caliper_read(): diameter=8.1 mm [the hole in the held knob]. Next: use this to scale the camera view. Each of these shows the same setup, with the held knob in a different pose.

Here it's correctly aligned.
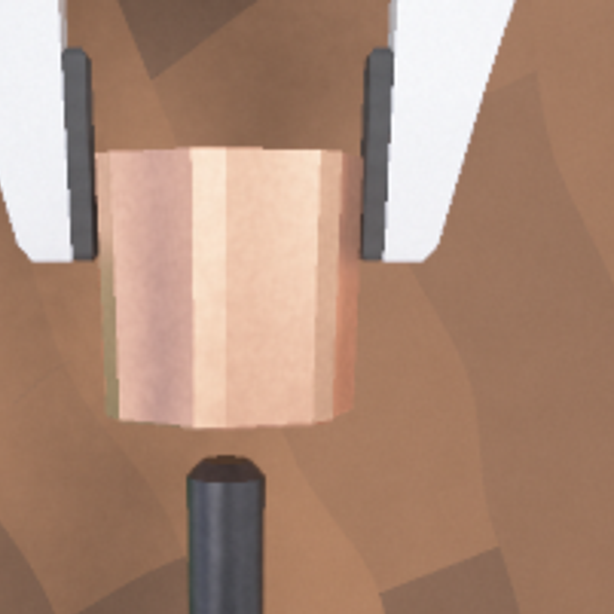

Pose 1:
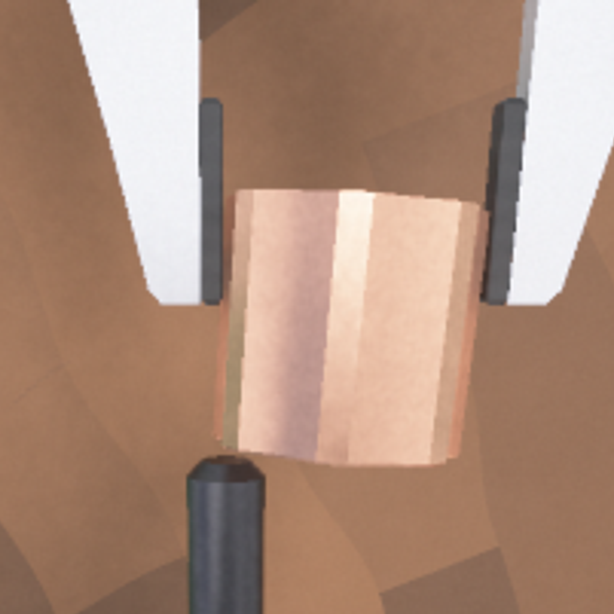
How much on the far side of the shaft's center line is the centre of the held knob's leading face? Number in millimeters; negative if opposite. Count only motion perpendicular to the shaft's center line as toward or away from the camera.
1

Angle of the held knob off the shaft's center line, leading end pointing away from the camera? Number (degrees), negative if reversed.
-3

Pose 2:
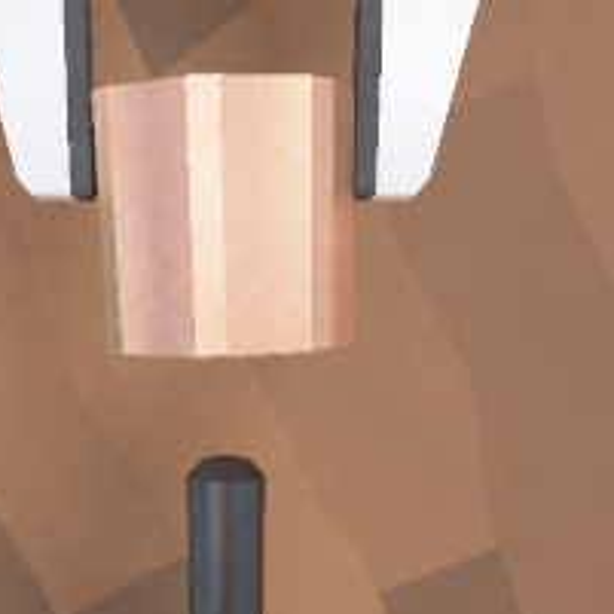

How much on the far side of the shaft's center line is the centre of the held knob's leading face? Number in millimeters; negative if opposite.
4

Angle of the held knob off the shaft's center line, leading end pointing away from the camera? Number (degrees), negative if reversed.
-1

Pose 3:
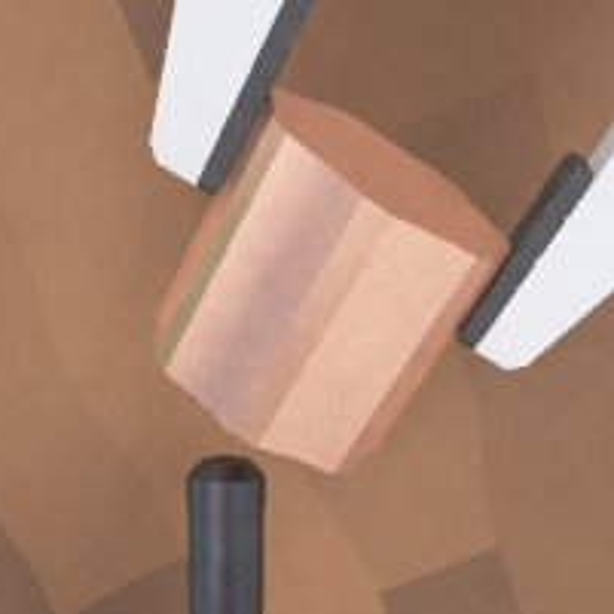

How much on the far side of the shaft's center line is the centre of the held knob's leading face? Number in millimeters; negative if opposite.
-1

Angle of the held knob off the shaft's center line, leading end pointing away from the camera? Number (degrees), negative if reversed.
19

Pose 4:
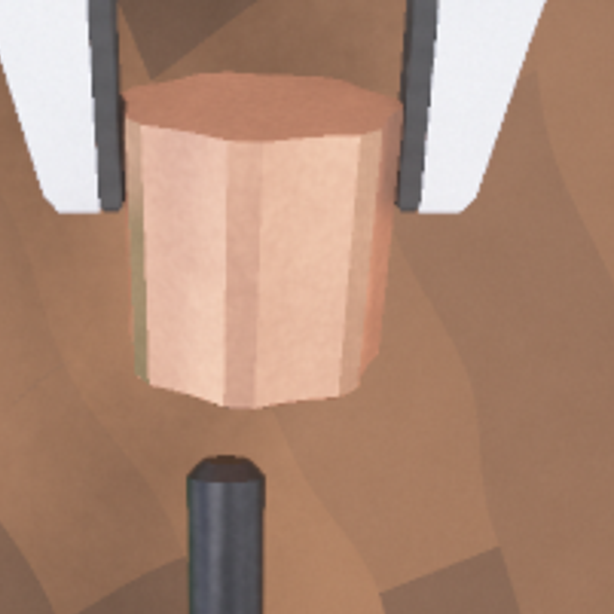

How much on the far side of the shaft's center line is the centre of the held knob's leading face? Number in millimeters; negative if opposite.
3

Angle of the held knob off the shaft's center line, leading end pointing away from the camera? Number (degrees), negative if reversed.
17

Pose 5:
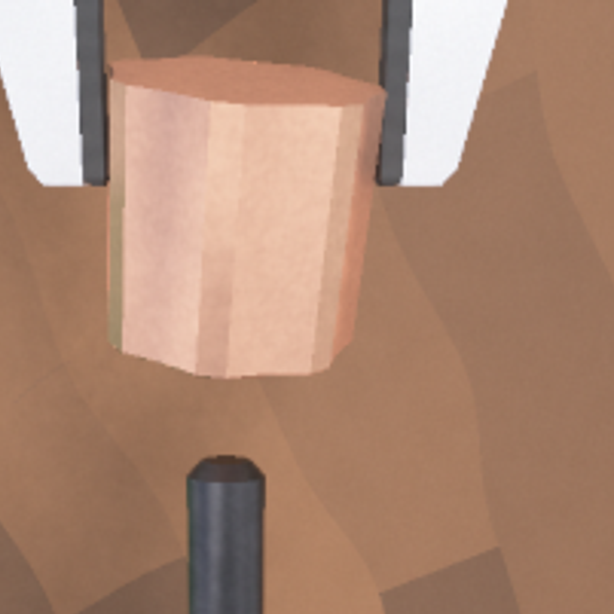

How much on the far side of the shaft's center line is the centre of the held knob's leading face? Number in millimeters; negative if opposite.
4

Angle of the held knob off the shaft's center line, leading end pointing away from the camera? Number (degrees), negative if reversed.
14

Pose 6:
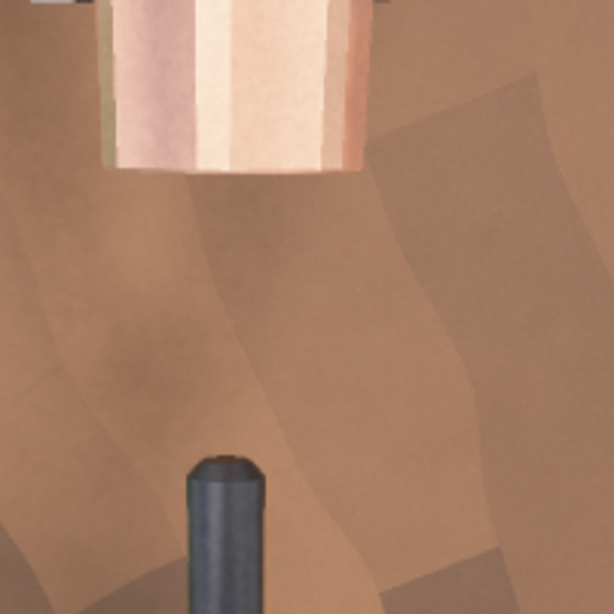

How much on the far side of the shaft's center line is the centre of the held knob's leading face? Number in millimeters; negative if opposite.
3

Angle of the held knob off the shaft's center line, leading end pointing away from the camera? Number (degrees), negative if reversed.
4

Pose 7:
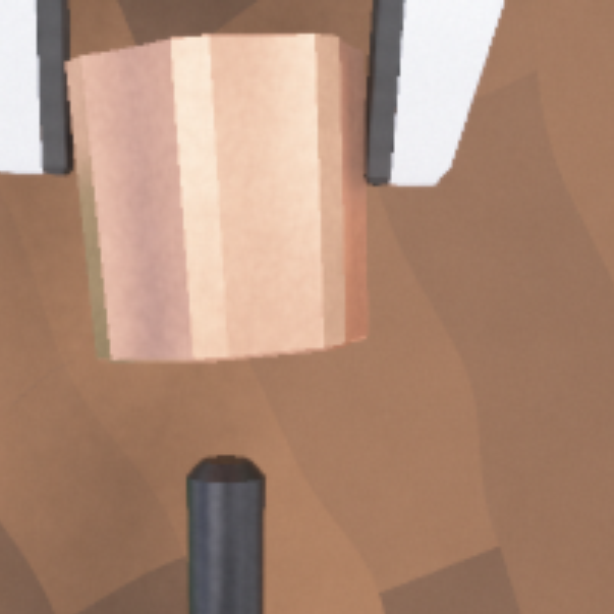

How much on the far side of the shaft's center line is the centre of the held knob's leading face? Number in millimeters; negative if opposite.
-8

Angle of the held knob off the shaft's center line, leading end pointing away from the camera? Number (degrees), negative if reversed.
-1
